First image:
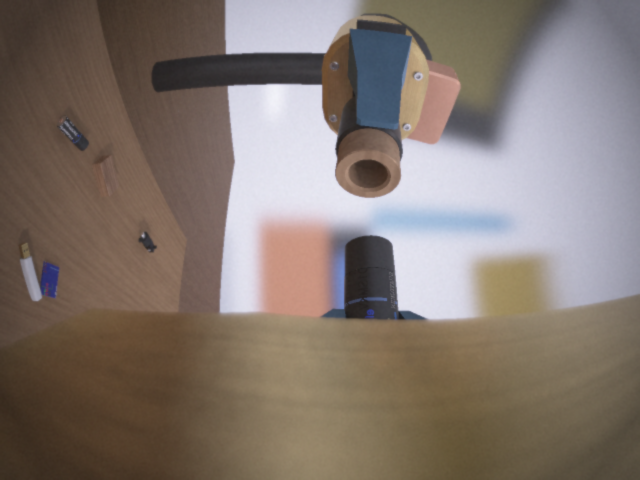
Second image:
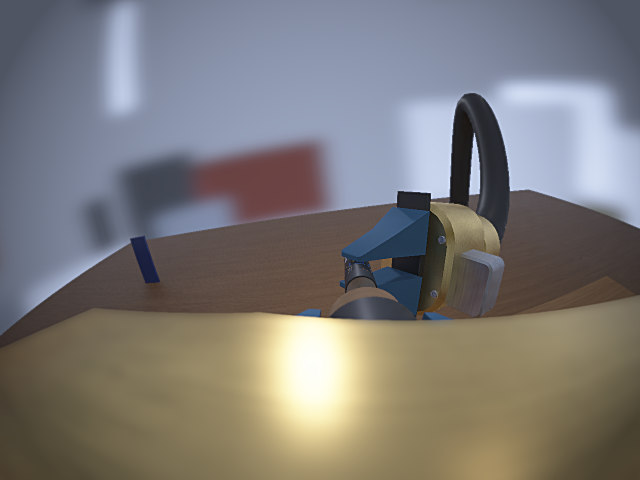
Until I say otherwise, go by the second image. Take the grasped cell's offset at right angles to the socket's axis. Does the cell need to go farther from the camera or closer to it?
Farther from the camera, by 1.0 mm.

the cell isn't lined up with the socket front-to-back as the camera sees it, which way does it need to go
back, away from the camera

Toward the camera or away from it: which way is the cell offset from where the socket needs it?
Toward

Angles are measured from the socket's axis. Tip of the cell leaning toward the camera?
No

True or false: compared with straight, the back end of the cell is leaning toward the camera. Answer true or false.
true

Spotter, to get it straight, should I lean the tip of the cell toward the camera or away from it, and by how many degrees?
Toward the camera, 5°

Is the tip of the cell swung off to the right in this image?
No.

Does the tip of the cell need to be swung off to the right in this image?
Yes.

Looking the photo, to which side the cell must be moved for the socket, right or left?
Left
